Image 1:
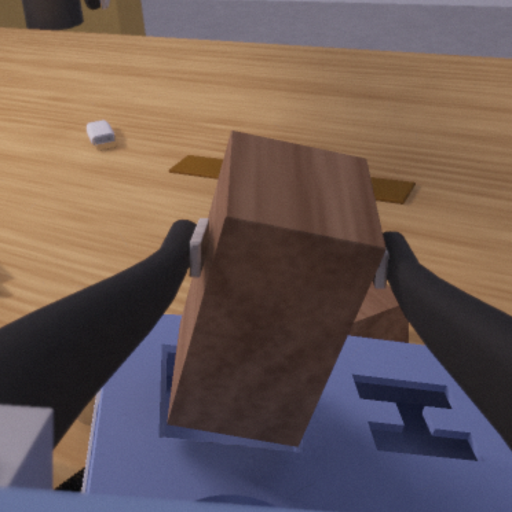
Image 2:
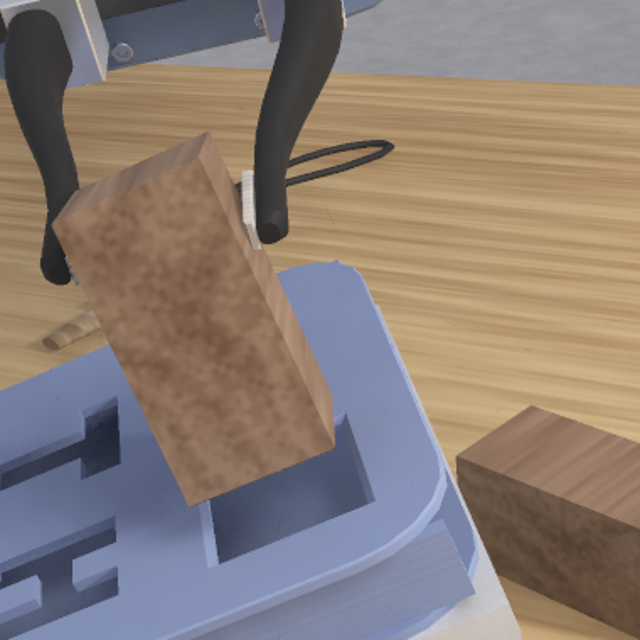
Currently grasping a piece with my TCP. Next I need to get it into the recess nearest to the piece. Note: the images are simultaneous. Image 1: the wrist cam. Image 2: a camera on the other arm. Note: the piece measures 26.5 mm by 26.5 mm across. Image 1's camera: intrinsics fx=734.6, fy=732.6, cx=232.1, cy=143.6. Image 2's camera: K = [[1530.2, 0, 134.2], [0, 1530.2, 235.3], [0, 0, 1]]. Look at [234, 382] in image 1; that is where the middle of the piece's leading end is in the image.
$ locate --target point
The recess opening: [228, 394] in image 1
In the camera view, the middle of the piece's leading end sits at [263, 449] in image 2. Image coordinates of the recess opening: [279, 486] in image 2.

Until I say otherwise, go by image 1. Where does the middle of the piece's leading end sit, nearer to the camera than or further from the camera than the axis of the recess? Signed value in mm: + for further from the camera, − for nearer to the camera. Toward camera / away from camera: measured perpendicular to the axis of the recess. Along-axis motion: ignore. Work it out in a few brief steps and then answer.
Image 1: tip at [234, 382], recess at [228, 394]
Image 2: tip at [263, 449], recess at [279, 486]
Let g be the gap along the axis, d the offset away from image 1's camera, and s the offset to the right in image 1
s ≈ 0.8 mm
In image 1 it looks 2.7 mm out along the axis: 0.78 g + 0.63 d = 2.7
In image 2 it looks 6.9 mm out along the axis: 0.85 g - 0.49 d + 0.18 s = 6.9
Solving: g = 6.1 mm, d = -3.2 mm
Answer: -3.2
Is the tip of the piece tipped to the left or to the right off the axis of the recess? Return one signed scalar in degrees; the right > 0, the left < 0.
-3
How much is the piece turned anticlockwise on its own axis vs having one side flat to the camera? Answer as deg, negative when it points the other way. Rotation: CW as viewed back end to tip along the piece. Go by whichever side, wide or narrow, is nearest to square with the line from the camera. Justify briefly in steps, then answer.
Across its tip, its midline runs from [173, 371] to [295, 393]
Square to the camera, that would run from [176, 360] to [294, 404]
So it's rolled about 13° anticlockwise
Answer: 13
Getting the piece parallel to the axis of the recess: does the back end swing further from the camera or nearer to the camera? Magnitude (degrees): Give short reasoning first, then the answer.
If it were straight, the piece would be seen about 52° from end-on
It's seen about 41° from end-on
Its back end leans 52 - 41 = 11° nearer to the camera, so its tip points further from the camera
Answer: 11 deg further
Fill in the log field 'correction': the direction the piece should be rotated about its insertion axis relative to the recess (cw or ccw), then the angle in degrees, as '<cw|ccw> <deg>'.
ccw 4
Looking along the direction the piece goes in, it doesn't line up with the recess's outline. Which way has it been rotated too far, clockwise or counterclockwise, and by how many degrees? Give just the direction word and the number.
clockwise 4
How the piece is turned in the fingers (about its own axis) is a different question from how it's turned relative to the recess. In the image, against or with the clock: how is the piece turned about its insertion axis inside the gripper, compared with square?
against the clock
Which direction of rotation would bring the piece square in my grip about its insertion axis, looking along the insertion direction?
Clockwise
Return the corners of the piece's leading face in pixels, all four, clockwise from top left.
[179, 324], [293, 345], [297, 447], [166, 425]
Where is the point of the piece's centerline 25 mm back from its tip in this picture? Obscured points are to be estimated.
[263, 299]
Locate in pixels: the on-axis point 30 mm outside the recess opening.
[256, 278]
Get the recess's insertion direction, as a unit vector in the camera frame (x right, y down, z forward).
[-0.20, 0.92, 0.35]
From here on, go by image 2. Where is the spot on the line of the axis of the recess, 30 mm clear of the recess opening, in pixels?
[211, 346]
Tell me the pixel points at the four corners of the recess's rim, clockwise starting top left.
[202, 475], [339, 418], [366, 499], [214, 560]
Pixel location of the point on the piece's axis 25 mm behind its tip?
[203, 323]
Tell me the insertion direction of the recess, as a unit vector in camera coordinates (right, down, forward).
[0.42, 0.84, 0.36]
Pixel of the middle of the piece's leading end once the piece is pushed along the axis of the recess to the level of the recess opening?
[277, 476]
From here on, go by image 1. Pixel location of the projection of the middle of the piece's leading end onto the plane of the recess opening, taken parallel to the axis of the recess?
[229, 404]
